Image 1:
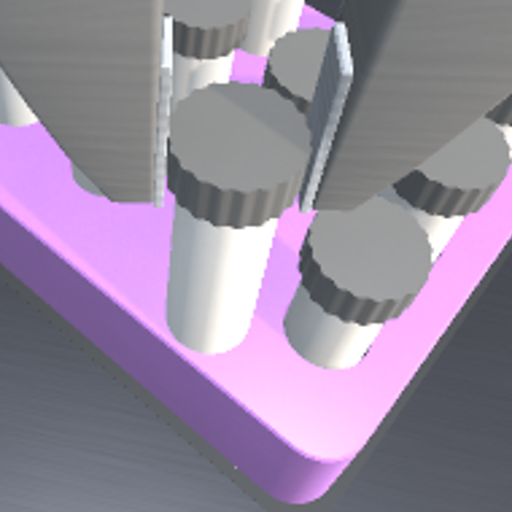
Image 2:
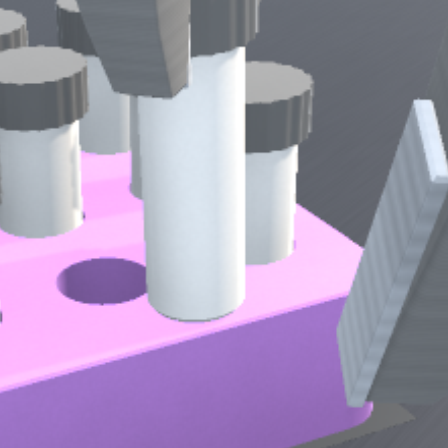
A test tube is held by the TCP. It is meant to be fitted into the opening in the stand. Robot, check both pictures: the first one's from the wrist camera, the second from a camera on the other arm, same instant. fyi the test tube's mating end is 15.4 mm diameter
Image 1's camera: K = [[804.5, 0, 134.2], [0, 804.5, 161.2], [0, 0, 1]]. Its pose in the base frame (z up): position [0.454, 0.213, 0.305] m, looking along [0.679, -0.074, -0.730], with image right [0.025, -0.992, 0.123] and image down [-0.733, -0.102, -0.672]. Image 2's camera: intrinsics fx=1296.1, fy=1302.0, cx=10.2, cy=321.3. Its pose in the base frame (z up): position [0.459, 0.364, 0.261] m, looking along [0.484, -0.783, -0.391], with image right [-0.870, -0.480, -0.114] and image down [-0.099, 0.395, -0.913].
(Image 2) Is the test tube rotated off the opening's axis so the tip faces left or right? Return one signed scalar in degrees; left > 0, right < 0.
-2

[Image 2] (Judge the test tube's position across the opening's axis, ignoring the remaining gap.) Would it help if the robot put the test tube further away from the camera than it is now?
Yes

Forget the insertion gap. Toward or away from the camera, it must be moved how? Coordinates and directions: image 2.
Away from the camera
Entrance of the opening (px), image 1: [211, 241]
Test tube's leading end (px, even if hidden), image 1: [207, 317]
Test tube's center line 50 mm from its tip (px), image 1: [237, 143]
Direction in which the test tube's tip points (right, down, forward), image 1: [-0.01, 0.62, 0.79]
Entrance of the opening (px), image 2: [104, 280]
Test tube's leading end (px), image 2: [195, 300]
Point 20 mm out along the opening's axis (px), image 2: [101, 169]
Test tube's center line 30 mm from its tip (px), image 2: [191, 124]
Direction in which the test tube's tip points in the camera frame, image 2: [0.10, 0.85, 0.51]
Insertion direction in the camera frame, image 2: [0.06, 0.86, 0.50]
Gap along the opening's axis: 0.04 cm
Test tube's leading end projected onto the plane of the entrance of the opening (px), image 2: [195, 302]
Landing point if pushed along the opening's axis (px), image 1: [206, 317]

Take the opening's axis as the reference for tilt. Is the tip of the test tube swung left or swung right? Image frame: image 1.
It's swung right.

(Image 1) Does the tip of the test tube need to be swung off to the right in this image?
No.
